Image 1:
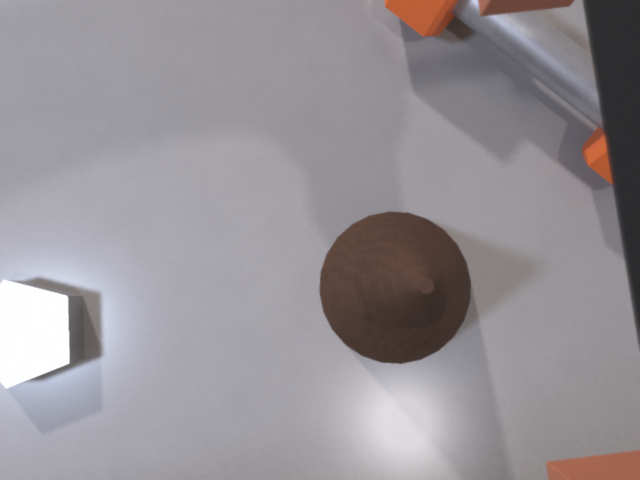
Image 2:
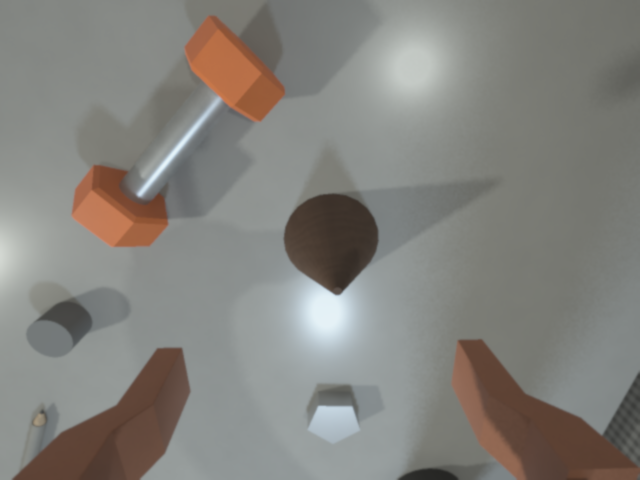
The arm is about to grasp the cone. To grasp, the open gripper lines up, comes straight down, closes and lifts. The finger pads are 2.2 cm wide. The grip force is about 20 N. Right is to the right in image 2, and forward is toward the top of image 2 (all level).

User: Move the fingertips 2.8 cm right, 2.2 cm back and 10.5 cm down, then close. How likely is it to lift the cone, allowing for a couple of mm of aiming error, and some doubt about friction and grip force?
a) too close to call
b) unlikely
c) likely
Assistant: c
